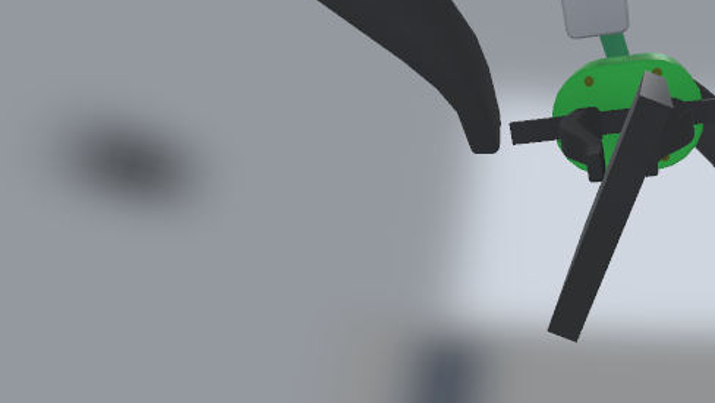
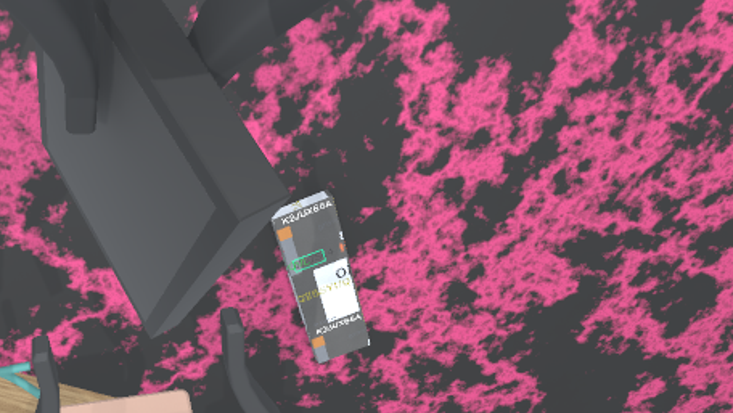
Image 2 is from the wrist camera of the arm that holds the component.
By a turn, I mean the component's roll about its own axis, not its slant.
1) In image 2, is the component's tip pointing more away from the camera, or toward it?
Away
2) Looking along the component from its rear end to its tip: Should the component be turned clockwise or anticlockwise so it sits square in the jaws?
Clockwise
